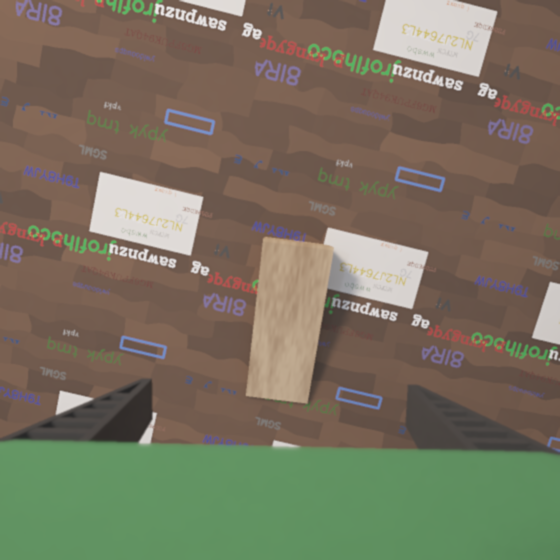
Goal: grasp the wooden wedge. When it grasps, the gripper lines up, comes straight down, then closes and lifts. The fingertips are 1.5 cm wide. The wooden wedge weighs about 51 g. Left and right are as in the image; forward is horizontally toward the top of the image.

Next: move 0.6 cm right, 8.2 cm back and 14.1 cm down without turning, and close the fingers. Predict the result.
The fingers miss it, and close on air.
